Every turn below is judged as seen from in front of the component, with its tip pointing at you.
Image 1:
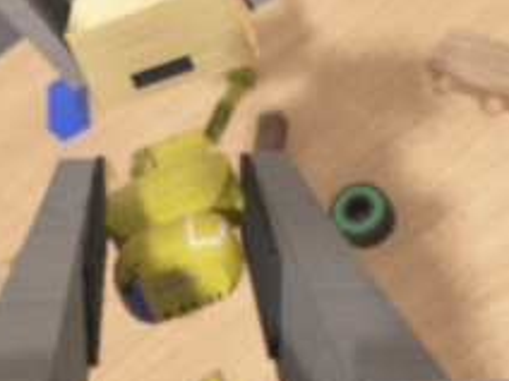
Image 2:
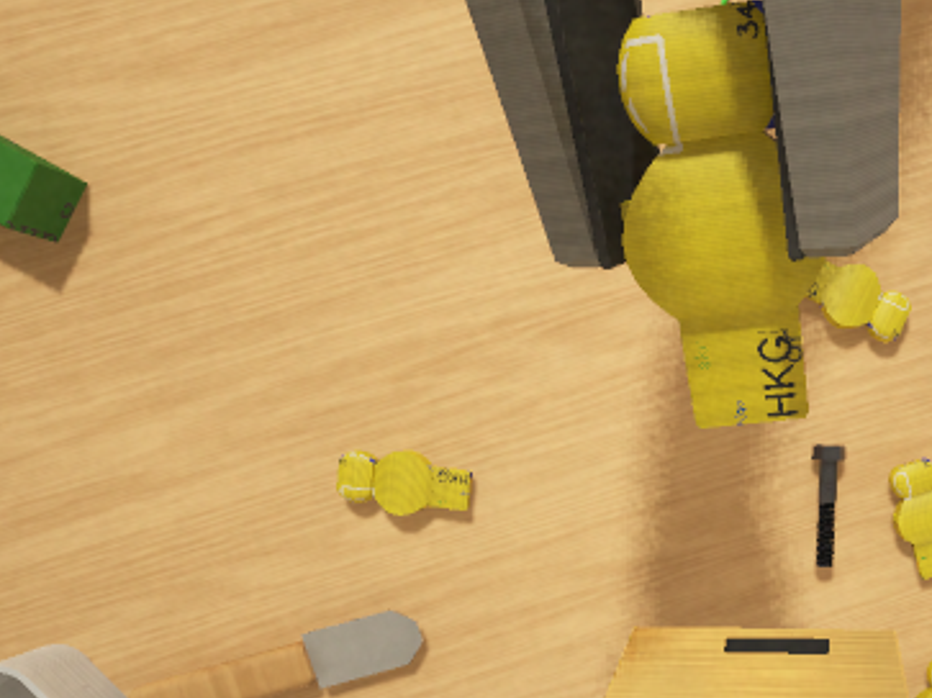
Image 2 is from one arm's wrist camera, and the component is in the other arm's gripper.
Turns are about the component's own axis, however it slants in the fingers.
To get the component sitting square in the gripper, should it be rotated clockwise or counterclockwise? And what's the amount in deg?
21.0° counterclockwise
